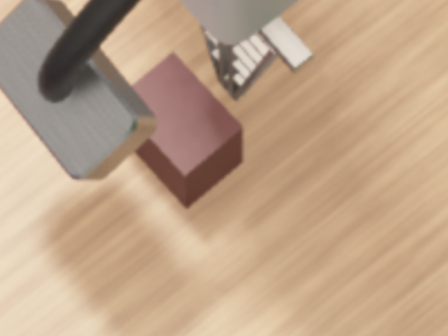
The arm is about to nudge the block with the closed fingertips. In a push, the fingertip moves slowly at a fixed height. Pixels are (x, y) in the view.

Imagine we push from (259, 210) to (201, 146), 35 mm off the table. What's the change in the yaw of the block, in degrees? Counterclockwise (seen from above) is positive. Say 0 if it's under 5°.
0
